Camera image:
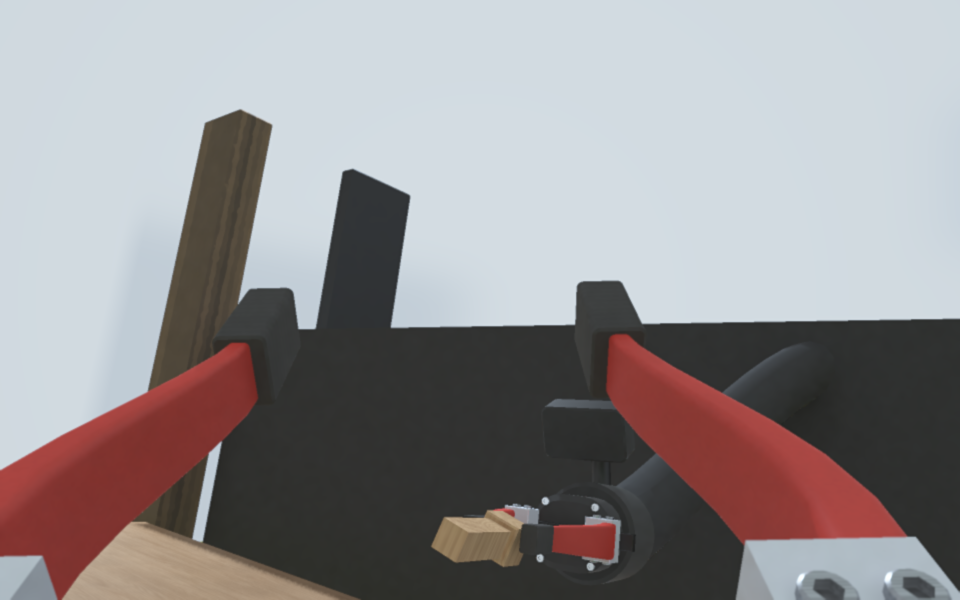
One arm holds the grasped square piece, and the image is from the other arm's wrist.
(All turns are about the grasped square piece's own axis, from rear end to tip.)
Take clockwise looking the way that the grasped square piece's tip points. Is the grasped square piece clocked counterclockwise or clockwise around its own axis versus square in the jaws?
counterclockwise
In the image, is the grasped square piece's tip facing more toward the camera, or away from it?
toward
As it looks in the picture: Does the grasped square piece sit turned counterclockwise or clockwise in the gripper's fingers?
clockwise
